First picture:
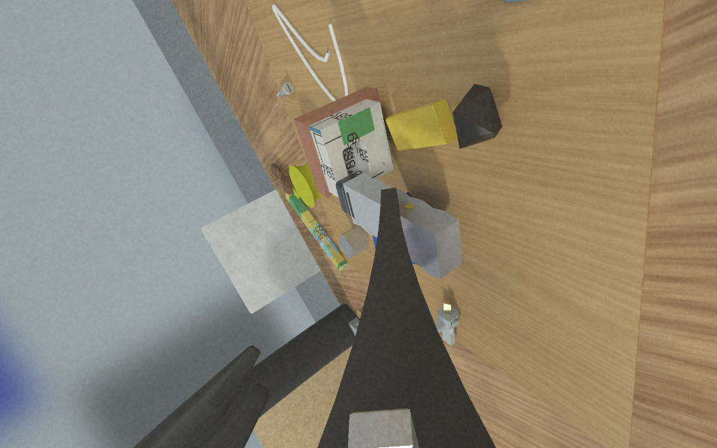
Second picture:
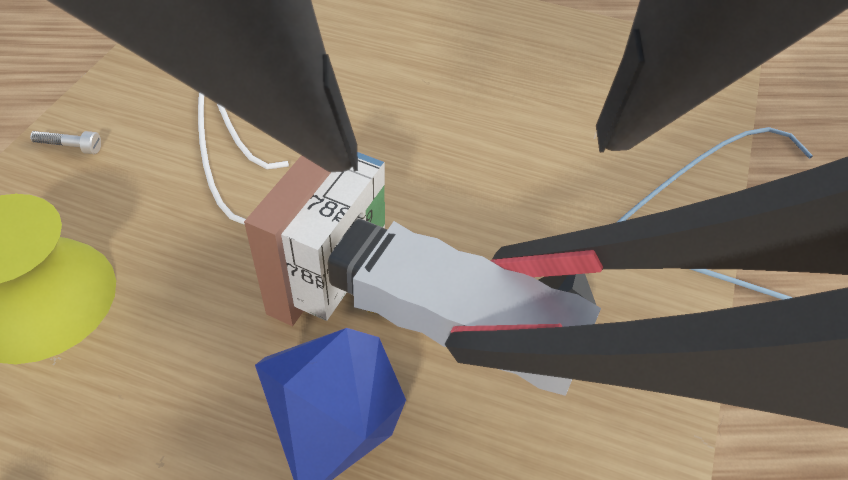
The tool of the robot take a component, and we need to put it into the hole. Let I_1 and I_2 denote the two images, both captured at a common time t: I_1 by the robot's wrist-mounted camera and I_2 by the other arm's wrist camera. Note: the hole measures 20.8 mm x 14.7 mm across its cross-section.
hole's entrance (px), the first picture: (356, 161)
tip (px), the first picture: (348, 192)
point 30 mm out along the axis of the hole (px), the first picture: (389, 176)
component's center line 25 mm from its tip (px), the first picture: (374, 207)
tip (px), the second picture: (344, 251)
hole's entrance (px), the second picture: (348, 245)
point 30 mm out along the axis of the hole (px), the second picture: (428, 278)
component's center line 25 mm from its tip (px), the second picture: (416, 281)
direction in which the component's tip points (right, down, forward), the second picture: [-0.90, -0.36, 0.26]
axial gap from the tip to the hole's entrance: 6.0 mm
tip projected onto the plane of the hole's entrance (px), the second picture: (327, 244)
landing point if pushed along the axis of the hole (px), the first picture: (342, 189)
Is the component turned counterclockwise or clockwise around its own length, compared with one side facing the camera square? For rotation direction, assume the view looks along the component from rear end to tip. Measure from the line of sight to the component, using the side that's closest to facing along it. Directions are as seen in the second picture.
clockwise
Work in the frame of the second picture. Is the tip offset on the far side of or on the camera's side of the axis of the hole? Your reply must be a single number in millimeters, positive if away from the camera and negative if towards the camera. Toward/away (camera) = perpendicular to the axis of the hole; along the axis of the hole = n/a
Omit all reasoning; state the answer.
-17.7
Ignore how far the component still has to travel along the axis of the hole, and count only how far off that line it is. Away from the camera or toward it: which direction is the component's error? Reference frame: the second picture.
Toward the camera.
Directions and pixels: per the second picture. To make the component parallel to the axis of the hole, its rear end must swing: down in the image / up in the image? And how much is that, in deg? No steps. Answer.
0.0 degrees
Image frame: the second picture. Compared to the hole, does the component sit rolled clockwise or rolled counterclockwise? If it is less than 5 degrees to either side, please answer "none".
none
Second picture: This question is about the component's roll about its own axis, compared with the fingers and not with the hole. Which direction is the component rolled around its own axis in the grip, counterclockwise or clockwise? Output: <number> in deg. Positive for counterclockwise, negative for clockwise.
0.0
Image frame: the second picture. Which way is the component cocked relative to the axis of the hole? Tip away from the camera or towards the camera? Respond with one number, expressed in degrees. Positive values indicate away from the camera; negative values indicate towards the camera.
0.0
